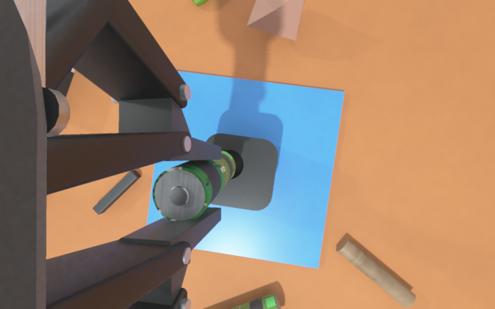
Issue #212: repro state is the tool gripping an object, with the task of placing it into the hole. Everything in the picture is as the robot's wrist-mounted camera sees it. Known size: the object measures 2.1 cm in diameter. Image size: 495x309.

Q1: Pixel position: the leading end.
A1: (219, 166)

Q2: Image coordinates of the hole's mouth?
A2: (228, 164)

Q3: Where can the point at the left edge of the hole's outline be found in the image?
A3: (213, 164)

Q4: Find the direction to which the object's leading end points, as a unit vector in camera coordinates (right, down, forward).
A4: [0.10, -0.10, 0.99]

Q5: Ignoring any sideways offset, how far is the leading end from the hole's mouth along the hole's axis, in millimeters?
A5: Unclear from nearly end-on: probably 3 to 22 mm. A look from the side would help.

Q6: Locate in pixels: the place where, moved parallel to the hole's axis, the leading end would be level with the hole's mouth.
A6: (223, 165)

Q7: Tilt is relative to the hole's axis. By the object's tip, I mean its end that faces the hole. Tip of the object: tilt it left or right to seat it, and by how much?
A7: Left by 2°

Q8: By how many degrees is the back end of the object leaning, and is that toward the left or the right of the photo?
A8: 2°, toward the left.

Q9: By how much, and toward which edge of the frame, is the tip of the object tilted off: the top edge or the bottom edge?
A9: 5° toward the top edge

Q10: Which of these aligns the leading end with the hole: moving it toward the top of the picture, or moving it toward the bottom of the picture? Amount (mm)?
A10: 0 mm
